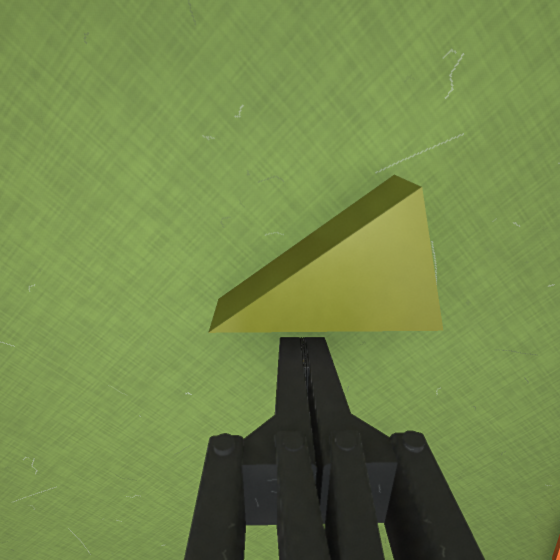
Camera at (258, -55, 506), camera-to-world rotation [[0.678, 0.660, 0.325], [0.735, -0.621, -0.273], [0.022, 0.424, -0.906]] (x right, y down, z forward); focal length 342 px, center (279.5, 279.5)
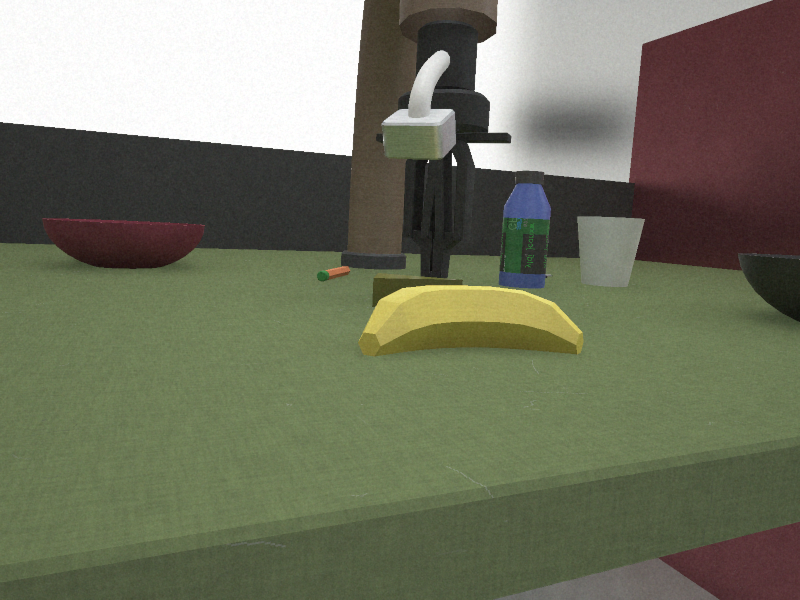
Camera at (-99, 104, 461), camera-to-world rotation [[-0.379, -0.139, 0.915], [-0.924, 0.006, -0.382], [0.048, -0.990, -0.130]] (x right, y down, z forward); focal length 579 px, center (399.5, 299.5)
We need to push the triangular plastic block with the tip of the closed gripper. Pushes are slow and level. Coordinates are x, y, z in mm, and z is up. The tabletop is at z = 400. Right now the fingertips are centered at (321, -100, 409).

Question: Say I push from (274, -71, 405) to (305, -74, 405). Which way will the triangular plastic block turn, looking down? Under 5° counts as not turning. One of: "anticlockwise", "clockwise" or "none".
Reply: anticlockwise
